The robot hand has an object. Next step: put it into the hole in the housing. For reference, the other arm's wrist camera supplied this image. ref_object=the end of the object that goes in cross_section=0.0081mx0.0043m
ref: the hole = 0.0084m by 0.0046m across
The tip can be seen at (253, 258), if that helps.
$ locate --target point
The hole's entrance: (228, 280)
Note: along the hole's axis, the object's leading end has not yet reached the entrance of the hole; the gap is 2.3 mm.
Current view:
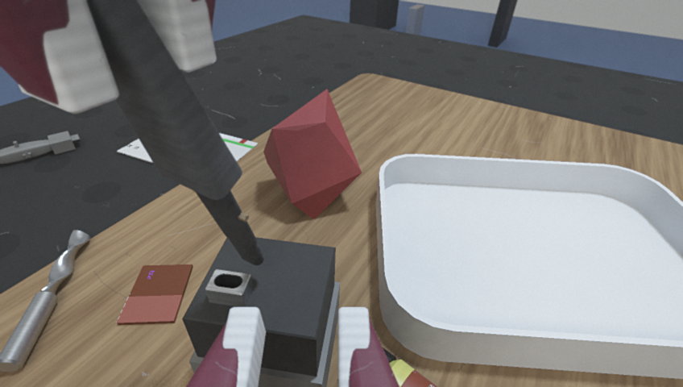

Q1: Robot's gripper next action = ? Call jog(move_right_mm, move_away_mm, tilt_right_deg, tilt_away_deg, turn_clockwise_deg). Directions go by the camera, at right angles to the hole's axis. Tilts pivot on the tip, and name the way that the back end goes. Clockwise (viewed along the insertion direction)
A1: jog(-8.8, -4.4, 10, 17, -19)

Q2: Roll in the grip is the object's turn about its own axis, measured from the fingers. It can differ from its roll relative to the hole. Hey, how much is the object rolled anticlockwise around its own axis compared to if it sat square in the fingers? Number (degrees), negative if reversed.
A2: 4

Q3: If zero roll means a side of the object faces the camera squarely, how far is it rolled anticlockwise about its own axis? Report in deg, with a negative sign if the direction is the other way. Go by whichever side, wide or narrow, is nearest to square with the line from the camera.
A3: 28

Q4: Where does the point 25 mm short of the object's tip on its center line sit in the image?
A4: (231, 221)

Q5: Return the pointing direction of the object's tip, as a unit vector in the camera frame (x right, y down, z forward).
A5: [0.05, 0.54, 0.84]

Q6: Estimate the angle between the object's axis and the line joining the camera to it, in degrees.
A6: 27

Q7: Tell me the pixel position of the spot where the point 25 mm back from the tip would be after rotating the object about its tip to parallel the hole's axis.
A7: (243, 197)

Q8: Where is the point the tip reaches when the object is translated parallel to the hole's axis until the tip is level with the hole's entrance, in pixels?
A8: (254, 263)
